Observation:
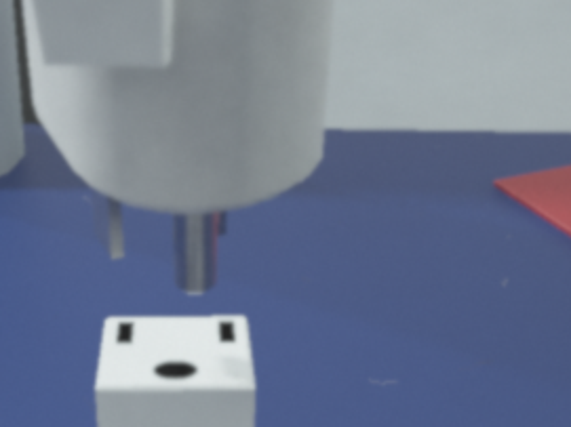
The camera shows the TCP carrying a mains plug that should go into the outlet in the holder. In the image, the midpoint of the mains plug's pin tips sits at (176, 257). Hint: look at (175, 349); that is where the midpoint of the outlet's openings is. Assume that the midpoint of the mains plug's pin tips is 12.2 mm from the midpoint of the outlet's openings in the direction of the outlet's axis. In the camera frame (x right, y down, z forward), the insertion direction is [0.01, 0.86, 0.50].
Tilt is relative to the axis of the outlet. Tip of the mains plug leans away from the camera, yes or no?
Yes
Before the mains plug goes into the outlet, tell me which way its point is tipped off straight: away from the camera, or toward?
Away
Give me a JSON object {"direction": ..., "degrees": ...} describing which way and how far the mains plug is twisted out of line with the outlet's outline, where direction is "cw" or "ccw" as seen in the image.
{"direction": "ccw", "degrees": 21.5}
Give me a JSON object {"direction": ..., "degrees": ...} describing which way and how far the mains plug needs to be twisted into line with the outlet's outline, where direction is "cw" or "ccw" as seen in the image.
{"direction": "cw", "degrees": 21.5}
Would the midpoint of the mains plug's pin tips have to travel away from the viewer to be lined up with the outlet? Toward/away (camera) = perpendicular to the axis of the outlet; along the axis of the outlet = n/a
yes
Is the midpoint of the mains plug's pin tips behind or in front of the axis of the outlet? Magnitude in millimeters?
in front, 1.8 mm
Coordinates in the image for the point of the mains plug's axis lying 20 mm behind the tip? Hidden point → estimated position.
(172, 90)
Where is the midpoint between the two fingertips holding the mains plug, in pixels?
(155, 27)
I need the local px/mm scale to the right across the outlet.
8.3
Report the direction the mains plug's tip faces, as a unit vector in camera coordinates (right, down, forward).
[0.01, 0.74, 0.68]
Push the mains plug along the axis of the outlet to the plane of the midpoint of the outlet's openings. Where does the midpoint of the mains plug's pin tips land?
(177, 355)
